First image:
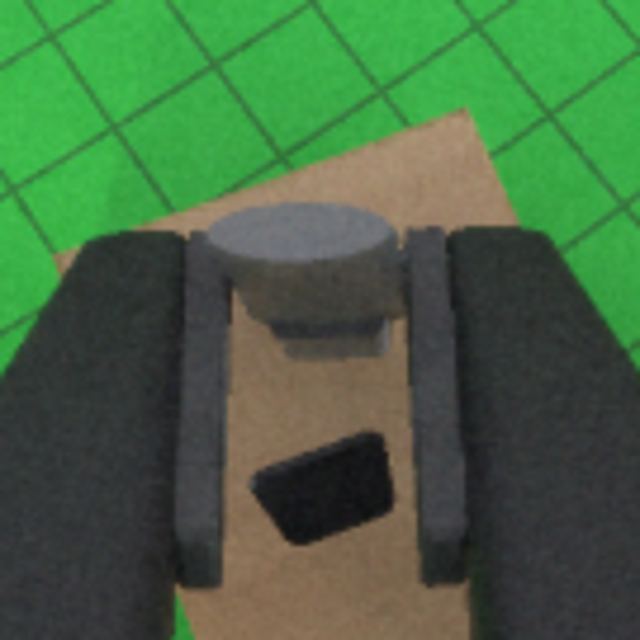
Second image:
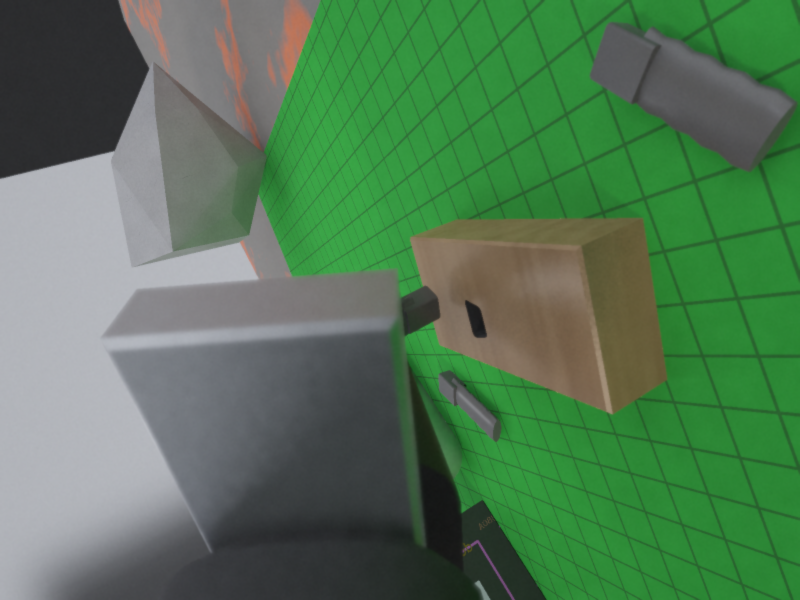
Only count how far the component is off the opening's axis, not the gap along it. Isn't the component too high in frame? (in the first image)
Yes
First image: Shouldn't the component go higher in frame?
No
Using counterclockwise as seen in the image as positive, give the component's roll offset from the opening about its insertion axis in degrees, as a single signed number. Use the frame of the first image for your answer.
-20
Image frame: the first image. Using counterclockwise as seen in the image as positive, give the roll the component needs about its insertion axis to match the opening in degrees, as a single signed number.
20
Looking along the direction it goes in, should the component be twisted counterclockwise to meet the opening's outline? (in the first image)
Yes.
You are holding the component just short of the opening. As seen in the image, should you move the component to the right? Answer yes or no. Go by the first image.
No
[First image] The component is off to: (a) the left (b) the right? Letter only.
b
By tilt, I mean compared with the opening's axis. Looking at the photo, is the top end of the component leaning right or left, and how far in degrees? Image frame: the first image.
Left, 4°
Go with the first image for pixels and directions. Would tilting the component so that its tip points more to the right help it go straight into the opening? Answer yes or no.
no
